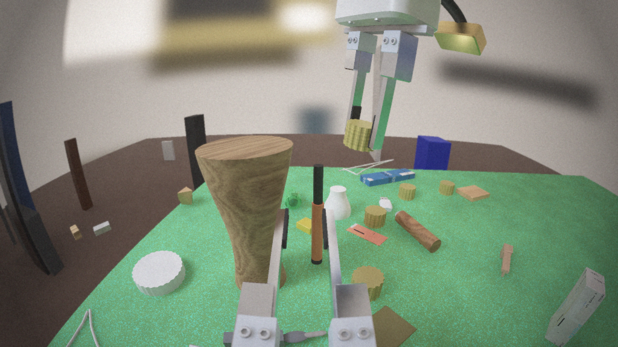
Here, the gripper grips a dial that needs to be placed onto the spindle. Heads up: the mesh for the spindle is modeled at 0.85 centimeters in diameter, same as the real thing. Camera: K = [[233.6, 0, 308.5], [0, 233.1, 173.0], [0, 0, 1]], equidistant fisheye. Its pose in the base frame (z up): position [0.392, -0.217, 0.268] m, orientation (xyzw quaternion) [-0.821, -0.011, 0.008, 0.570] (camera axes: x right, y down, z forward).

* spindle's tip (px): x=318, y=165
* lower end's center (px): x=359, y=145
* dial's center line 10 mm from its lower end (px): x=361, y=134
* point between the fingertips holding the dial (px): x=361, y=140
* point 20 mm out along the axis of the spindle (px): x=318, y=142
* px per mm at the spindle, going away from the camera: 0.4
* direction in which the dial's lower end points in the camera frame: [-0.12, 0.88, 0.46]
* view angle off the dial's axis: 72°
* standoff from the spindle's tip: 15 mm
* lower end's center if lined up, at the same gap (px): x=318, y=147
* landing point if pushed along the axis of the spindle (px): x=358, y=161
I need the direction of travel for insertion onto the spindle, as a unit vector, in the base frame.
[0.00, 0.00, -1.00]
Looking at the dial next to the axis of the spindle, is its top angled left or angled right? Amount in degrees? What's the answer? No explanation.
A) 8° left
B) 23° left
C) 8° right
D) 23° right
C
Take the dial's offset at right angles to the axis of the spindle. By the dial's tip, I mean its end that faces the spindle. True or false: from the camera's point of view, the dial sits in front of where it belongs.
False
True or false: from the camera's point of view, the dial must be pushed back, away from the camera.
False
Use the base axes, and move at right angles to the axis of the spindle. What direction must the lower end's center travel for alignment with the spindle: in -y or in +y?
-y
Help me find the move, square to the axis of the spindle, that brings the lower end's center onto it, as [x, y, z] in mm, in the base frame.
[-35.7, -10.9, 0.0]
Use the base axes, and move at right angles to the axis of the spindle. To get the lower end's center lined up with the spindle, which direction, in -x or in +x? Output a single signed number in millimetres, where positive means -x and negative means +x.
36
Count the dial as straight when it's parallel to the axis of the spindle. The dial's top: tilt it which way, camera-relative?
Away from the camera.
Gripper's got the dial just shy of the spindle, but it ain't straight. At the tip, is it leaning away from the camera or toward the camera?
Away
